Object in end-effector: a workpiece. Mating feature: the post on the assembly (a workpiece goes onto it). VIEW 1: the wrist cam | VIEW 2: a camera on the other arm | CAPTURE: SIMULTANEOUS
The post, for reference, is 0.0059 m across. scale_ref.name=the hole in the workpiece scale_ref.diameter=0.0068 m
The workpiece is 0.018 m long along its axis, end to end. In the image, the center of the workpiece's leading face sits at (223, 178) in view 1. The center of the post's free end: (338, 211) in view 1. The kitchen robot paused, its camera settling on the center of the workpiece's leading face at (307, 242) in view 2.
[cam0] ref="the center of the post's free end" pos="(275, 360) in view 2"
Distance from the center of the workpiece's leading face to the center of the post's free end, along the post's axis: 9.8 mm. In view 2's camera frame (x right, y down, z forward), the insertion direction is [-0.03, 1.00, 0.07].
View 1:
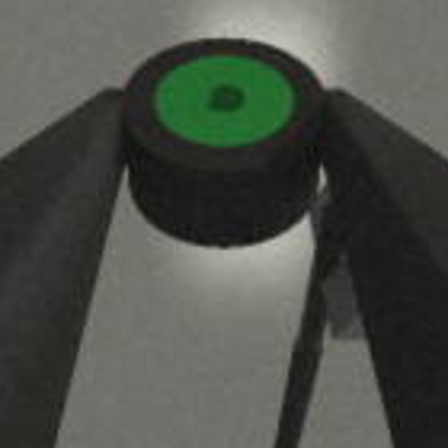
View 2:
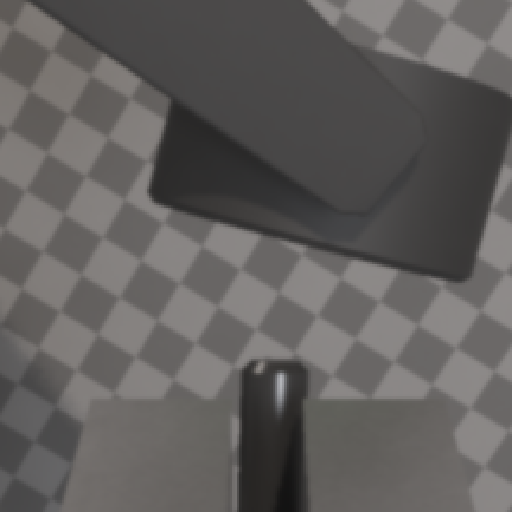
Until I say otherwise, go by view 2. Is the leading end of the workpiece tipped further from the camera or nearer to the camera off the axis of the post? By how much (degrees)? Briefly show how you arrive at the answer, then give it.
If it were straight, the workpiece would be seen about 89° from end-on
It's seen about 89° from end-on
Its tail end leans 89 - 89 = 0°
Final answer: 0°

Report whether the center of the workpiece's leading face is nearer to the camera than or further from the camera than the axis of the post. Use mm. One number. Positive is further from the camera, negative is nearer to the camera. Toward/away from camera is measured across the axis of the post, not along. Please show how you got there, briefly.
View 2: leading end at (307, 242), post at (275, 360)
View 1: leading end at (223, 178), post at (338, 211)
Let g be the gap along the axis, d the offset away from view 2's camera, and s the offset to the right in view 2
s ≈ 2.5 mm
In view 2 it looks 11.7 mm out along the axis: 1.0 g + 0.09 d = 11.7
In view 1 it looks -20.2 mm across the axis (right is positive): -0.94 d - 0.35 s = -20.2
Solving: g = 9.8 mm, d = 20.6 mm
Final answer: 20.6

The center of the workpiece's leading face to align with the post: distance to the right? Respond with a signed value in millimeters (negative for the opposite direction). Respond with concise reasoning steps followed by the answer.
Leading end at (307, 242), post at (275, 360)
Gap along the axis ≈ 9.8 mm
Pushed straight on, it lands at (303, 342)
Its miss has a component of 27.4 px to the right
Scale that way ≈ 10.88 px/mm
Offset = 27.4 / 10.88 = 2.5 mm
Final answer: -2.5

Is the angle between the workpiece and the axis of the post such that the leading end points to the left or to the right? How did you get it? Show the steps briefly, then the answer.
Leading end at (307, 242)
10 mm back along its center line: (333, 143)
If it were straight, that would be at (310, 140)
The difference has a component of 22.8 px to the right
At about 10.26 px/mm, that's 22.8 / 10.26 = 2.2 mm
Its tail end leans asin(2.2 / 10) = 13° that way, so its leading end points to the left
Final answer: Left

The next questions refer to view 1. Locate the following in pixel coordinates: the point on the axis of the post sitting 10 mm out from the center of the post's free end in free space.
(344, 181)

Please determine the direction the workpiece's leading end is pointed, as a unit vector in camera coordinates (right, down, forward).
[0.00, 0.76, 0.64]

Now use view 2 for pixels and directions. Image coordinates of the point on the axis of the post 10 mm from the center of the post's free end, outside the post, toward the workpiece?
(279, 243)

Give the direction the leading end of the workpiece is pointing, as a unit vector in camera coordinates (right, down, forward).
[-0.25, 0.96, 0.08]

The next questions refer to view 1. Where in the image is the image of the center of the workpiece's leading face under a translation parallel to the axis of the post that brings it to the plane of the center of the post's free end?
(223, 207)
